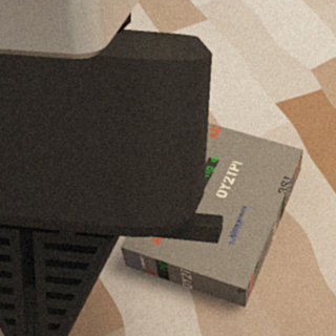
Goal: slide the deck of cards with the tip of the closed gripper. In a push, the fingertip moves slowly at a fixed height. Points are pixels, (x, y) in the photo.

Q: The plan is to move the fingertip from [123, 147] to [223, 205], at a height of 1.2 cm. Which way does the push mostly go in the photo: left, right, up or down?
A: right

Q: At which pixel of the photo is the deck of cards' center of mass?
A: [218, 205]

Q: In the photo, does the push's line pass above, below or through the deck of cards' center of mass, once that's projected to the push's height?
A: Through it

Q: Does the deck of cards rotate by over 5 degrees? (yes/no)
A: no
